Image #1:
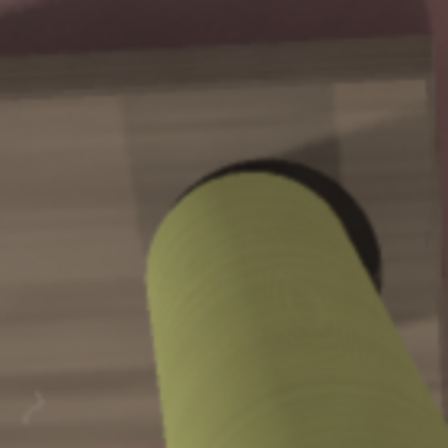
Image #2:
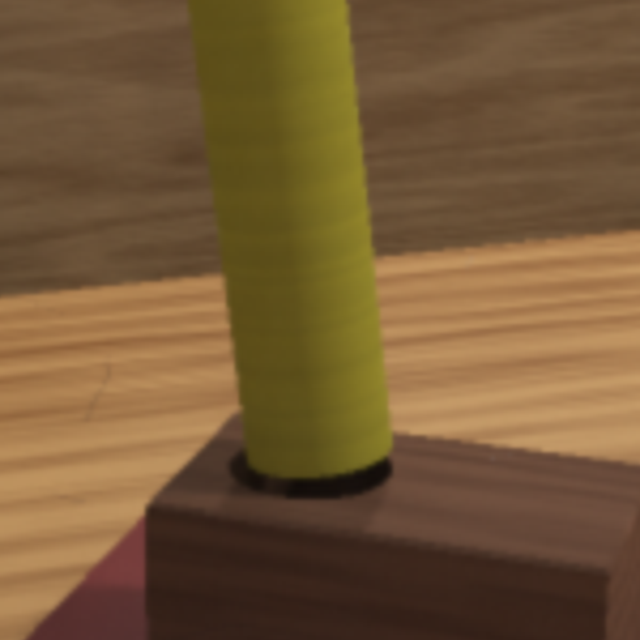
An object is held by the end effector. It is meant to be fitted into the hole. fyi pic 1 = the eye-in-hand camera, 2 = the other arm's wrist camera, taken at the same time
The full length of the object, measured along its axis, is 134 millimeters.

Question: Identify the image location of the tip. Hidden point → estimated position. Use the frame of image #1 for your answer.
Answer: (250, 274)
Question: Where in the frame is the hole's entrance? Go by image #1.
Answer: (266, 272)
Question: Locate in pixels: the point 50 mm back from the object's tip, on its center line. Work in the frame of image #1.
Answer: (295, 418)
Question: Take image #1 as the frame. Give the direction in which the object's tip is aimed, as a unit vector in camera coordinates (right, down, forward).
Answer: [-0.16, -0.08, 0.98]
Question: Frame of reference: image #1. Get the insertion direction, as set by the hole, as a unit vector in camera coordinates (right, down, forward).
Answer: [-0.03, -0.09, 0.99]
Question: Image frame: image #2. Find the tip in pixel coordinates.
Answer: (319, 450)
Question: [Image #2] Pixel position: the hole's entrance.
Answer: (310, 466)
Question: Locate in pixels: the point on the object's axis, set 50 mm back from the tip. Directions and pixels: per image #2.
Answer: (271, 46)
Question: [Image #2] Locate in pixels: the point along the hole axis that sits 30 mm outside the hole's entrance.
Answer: (314, 233)
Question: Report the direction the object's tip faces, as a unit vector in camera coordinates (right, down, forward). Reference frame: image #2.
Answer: [0.15, 0.93, 0.33]
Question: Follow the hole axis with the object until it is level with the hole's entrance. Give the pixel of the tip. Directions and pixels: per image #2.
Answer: (319, 469)
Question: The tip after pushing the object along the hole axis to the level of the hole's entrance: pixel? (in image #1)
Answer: (252, 268)
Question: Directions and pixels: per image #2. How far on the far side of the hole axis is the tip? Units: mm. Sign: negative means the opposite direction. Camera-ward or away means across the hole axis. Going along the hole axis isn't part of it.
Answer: -1
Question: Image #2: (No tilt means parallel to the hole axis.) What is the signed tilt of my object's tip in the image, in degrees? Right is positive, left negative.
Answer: 7.2°
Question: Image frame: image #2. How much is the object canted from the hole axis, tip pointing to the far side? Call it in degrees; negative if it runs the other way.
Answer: -1.9
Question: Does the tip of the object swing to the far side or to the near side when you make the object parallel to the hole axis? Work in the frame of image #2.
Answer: Far side
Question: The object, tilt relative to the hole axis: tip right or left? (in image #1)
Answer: Left
